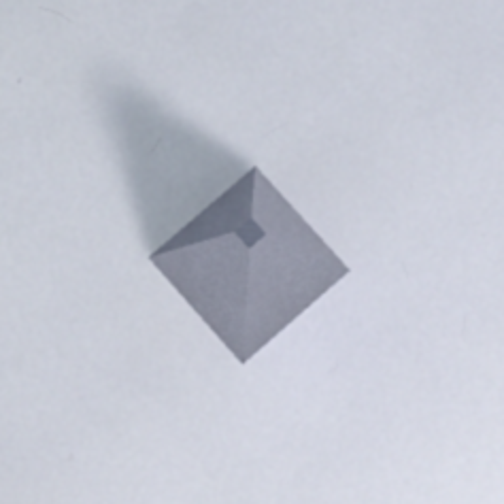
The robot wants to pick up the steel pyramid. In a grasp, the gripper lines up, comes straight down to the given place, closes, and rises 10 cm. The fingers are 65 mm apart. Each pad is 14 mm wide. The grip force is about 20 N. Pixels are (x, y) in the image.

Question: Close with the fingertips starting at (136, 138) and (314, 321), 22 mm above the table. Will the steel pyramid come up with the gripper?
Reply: Yes
